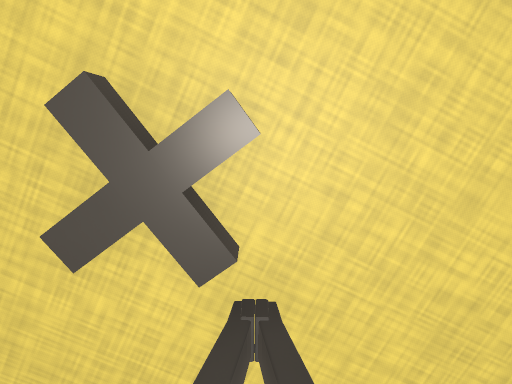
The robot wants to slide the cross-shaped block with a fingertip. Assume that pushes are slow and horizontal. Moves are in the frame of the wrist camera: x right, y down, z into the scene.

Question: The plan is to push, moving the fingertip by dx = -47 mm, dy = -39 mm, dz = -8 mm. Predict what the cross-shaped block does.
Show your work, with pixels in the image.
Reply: The push goes from (254, 319) to (161, 249).
In the image, it goes mostly left.
The center of mass is at (152, 183).
The push's line passes below the center of mass.
Pushing left, below the center of mass, turns it clockwise.
Answer: It slides, and turns clockwise by about 20° (seen from above).
